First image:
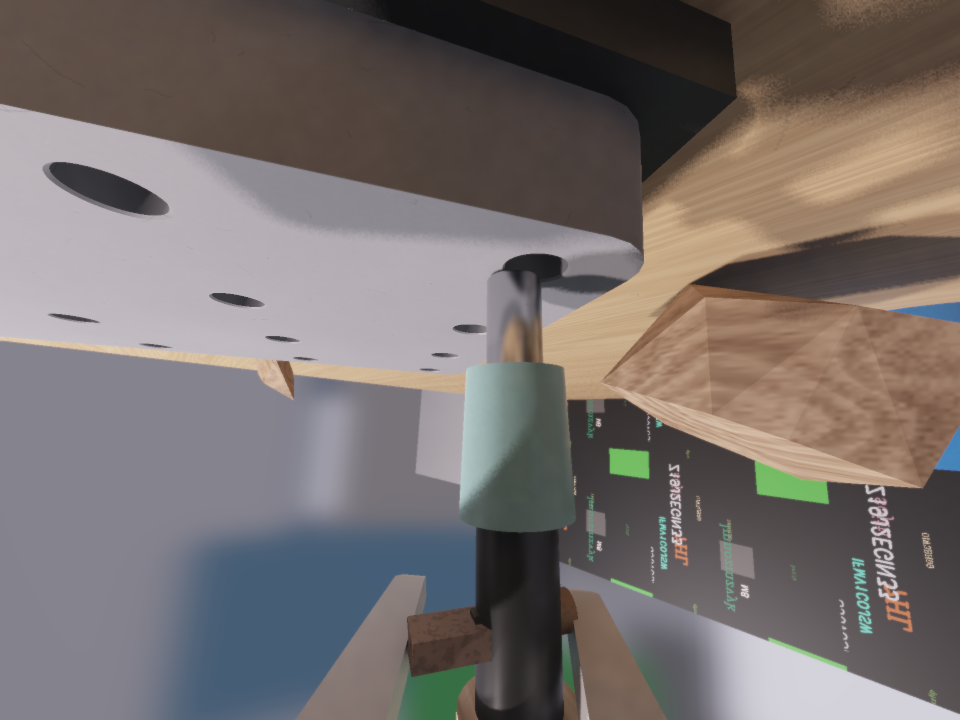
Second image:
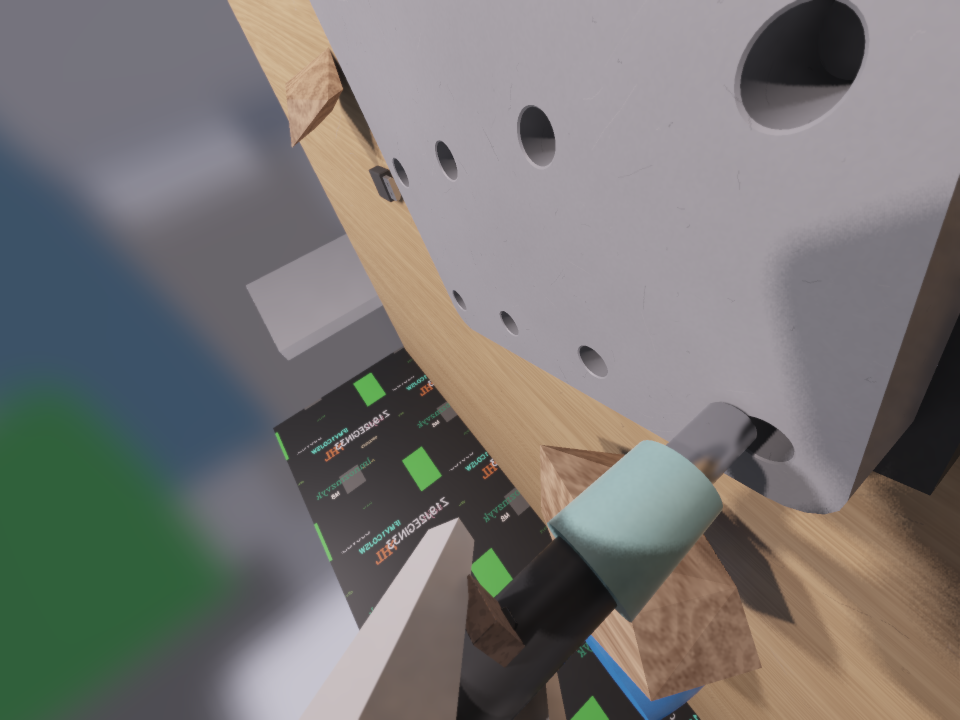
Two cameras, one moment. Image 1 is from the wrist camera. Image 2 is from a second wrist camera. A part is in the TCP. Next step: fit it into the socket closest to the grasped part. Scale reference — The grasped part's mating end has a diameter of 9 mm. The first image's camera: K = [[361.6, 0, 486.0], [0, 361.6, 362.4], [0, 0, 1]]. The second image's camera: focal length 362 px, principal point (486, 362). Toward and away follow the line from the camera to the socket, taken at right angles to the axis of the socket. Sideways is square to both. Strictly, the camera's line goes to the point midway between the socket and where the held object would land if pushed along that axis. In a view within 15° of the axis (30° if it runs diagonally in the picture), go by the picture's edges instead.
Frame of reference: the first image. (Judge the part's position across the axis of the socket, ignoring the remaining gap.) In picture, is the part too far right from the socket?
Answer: No
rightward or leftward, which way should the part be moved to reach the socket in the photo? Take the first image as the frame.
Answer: rightward
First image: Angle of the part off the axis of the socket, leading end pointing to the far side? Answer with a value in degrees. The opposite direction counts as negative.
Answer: -1
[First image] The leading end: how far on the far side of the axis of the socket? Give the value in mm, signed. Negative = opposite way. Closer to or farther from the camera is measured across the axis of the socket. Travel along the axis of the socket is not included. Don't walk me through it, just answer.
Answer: +3.6
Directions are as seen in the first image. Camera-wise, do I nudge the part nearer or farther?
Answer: nearer
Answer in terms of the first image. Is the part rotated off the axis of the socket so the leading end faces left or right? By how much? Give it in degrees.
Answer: 3° left
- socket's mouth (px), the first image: (536, 269)
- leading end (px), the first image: (513, 280)
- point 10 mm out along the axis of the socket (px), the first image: (534, 331)
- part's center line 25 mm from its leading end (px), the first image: (515, 434)
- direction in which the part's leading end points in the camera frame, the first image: [0.00, -0.99, 0.16]
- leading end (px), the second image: (730, 421)
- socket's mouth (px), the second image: (759, 440)
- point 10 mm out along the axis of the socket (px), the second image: (723, 476)
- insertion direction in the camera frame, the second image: [0.79, -0.55, 0.26]
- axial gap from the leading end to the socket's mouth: 0.4 mm
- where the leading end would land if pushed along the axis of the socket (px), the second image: (731, 419)
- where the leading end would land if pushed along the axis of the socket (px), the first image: (513, 278)
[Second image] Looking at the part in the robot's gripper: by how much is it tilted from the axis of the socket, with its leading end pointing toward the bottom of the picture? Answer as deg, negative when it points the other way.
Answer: -1
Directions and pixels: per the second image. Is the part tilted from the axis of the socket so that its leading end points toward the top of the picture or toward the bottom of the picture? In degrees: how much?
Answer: 1° up
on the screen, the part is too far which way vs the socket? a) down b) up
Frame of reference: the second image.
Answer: b
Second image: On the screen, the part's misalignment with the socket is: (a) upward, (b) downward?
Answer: (a) upward
